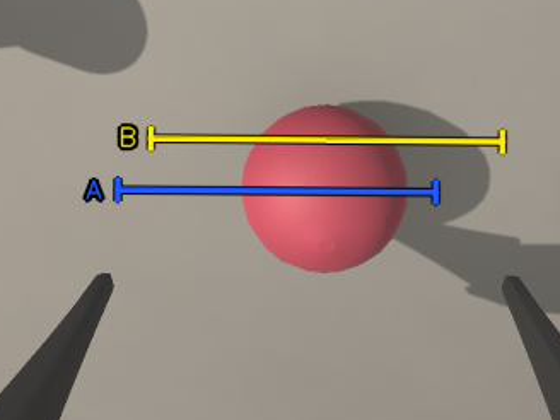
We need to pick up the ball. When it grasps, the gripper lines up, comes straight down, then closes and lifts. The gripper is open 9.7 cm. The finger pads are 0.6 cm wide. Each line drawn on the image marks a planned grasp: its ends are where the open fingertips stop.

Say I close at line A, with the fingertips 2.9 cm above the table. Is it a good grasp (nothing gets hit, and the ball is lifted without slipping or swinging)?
Yes
